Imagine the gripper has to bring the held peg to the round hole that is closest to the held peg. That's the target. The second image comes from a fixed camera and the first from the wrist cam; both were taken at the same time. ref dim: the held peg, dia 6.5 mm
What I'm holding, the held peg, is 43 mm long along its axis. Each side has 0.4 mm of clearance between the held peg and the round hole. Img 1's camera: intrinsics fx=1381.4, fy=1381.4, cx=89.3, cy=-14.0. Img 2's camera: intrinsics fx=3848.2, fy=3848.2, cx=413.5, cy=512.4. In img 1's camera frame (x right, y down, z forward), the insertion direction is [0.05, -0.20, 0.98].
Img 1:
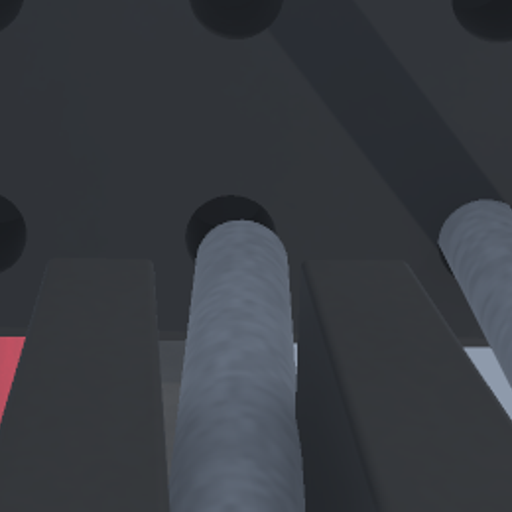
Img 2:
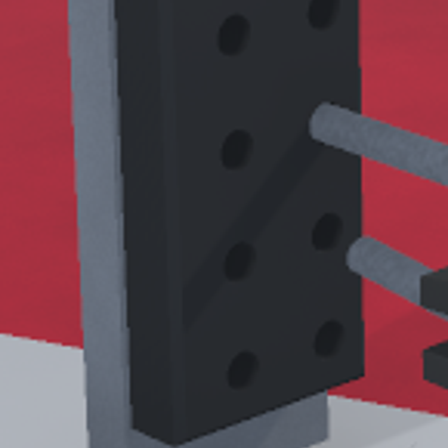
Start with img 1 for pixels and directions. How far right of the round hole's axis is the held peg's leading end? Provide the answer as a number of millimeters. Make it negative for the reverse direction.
0.6
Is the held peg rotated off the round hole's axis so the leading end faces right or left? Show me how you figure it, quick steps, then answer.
Leading end at [241, 264]
30 mm back along its center line: [236, 469]
If it were straight, that would be at [275, 505]
The difference has a component of 33.5 px left
At about 20.18 px/mm, that's 33.5 / 20.18 = 1.7 mm
Its rear end leans asin(1.7 / 30) = 3° that way, so its leading end points right
Answer: Right
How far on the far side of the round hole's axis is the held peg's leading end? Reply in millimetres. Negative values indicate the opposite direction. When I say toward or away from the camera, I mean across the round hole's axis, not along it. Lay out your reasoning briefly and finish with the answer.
Img 1: leading end at [241, 264], round hole at [230, 238]
Img 2: leading end at [362, 254], round hole at [327, 232]
Let g be the gap along the axis, d the offset away from img 1's camera, and s the offset to the right in img 1
s ≈ 0.6 mm
In img 1 it looks 1.9 mm out along the axis: 0.38 g + 0.93 d - 0.01 s = 1.9
In img 2 it looks 6.7 mm out along the axis: 0.72 g + 0.55 d - 0.43 s = 6.7
Solving: g = 11.8 mm, d = -2.8 mm
Answer: -2.8
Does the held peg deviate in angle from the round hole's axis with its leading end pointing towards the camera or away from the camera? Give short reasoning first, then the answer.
Leading end at [241, 264]
30 mm back along its center line: [236, 469]
If it were straight, that would be at [275, 505]
The difference has a component of 38.6 px towards the camera
At about 18.27 px/mm, that's 38.6 / 18.27 = 2.1 mm
Its rear end leans asin(2.1 / 30) = 4° that way, so its leading end points away from the camera
Answer: Away
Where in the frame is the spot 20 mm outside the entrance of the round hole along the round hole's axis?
[245, 354]
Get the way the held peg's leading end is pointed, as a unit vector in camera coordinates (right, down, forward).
[0.12, -0.14, 0.98]
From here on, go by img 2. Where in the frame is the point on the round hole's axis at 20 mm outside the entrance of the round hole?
[407, 263]
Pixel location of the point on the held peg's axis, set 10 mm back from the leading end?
[399, 273]
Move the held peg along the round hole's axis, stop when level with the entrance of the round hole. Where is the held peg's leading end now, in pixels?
[315, 236]
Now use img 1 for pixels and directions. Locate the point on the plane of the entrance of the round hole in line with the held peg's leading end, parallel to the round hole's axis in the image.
[233, 204]
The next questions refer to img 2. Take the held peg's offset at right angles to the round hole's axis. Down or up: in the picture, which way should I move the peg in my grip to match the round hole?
up
